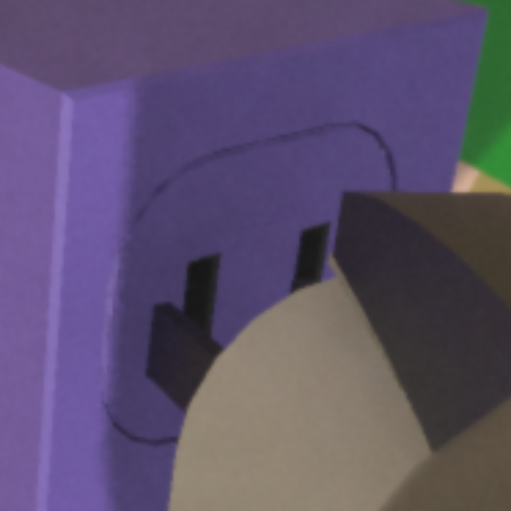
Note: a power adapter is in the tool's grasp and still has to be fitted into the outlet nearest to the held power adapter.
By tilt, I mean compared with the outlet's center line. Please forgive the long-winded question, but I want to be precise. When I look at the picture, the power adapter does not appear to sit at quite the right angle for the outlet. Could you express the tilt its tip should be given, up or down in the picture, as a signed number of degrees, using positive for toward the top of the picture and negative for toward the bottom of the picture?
-7°

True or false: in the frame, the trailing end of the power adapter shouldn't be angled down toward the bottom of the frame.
True

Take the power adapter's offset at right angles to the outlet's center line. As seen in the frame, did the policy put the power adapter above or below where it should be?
Below

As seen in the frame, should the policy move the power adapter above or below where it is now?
Above

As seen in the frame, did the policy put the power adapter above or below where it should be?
Below

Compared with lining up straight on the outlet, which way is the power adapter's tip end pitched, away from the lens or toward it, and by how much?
Away from the lens, 9°

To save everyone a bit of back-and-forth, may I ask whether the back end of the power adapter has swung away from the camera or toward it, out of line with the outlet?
Toward

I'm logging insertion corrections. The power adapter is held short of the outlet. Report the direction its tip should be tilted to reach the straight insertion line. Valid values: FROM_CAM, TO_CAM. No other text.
TO_CAM

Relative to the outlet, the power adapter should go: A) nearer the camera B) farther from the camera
B
